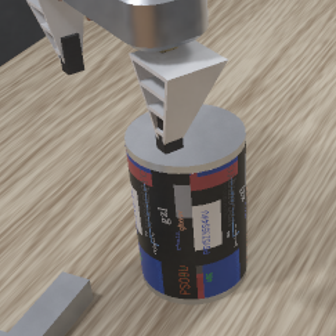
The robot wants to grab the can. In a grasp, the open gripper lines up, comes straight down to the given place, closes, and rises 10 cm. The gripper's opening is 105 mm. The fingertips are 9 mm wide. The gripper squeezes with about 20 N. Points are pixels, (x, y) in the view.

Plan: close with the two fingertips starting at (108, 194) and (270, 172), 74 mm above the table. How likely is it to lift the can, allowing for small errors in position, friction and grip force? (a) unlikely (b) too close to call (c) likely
c
